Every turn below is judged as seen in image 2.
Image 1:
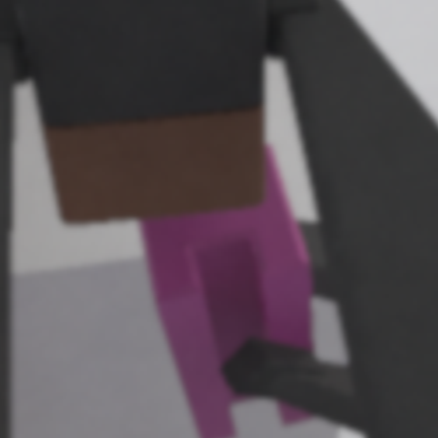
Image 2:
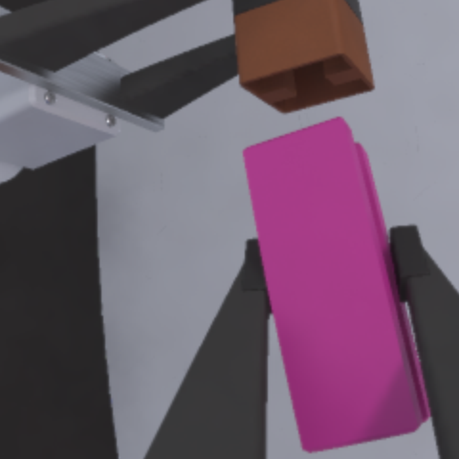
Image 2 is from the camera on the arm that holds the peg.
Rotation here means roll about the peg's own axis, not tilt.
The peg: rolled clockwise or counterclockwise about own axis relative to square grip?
Counterclockwise
